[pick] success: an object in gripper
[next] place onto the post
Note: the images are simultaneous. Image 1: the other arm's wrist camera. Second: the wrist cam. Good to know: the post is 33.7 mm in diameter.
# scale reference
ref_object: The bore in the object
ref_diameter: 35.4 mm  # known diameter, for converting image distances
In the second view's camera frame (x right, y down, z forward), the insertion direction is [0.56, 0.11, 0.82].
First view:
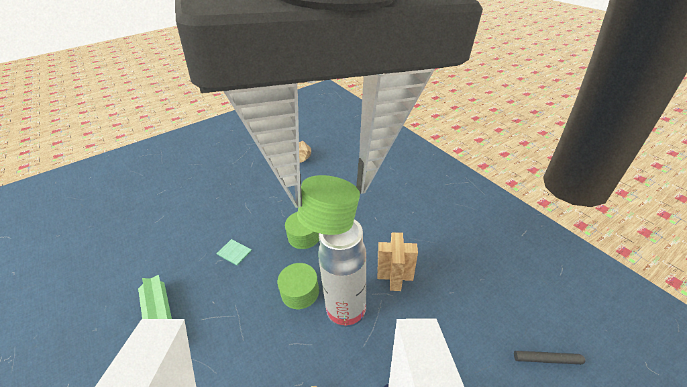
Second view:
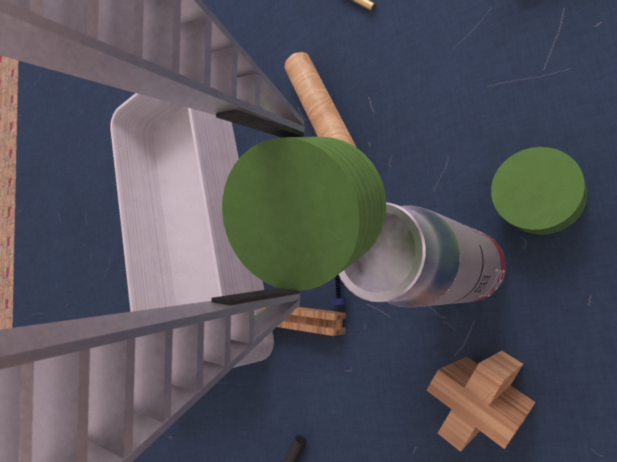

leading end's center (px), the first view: [325, 218]
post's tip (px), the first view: [340, 231]
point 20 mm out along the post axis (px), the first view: [339, 213]
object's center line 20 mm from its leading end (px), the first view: [330, 192]
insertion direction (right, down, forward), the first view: [0.04, 0.74, 0.68]
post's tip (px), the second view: [375, 251]
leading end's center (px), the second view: [322, 203]
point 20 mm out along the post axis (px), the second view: [346, 246]
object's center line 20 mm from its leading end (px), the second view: [291, 214]
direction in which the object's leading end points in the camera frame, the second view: [0.43, -0.20, 0.88]
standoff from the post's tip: 26 mm
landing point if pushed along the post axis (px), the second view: [362, 215]
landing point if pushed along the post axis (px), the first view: [328, 242]
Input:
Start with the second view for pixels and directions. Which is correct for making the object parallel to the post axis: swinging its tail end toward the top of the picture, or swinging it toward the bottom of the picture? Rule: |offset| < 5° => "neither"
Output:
up
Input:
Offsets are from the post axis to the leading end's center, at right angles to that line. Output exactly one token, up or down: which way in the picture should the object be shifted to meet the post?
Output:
down
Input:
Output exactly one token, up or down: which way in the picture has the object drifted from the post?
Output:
up
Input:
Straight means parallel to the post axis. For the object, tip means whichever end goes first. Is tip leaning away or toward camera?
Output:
away
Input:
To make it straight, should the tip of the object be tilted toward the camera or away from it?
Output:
The tip should be tilted 12° toward the camera.
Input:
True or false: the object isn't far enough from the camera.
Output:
False
